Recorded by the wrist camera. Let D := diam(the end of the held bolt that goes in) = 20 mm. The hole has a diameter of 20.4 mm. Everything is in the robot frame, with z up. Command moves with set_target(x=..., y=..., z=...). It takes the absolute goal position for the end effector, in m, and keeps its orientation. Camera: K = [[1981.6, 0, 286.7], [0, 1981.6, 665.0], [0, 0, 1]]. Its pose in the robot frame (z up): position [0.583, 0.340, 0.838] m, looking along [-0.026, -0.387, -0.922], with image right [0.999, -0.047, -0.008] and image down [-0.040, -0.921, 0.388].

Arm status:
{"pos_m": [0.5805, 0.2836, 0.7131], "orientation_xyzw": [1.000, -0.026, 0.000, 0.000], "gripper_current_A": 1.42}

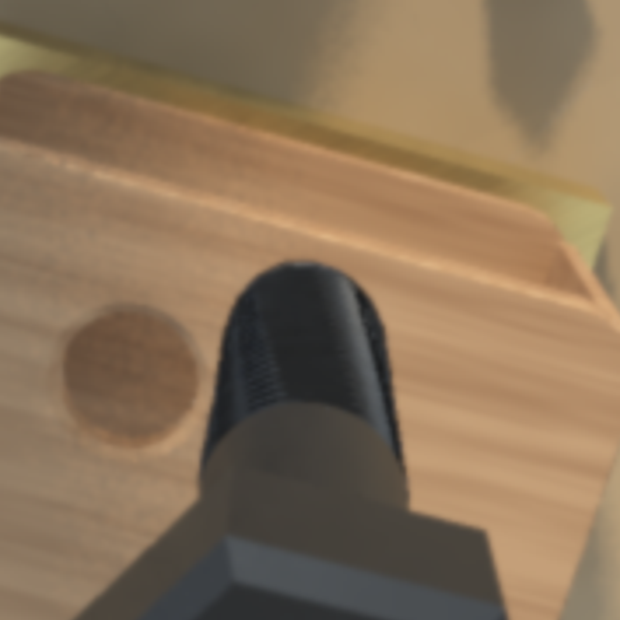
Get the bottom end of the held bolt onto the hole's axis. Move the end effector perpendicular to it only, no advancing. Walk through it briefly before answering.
Now at [0.5805, 0.2836, 0.7131]
Move by [-0.0262, -0.0154, 0.0000]
x: 0.5805 - 0.0262 = 0.5543
y: 0.2836 - 0.0154 = 0.2682
z: 0.7131 + 0.0000 = 0.7131
=> set_target(x=0.5543, y=0.2682, z=0.7131)

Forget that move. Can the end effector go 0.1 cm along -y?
set_target(x=0.5805, y=0.2826, z=0.7131)
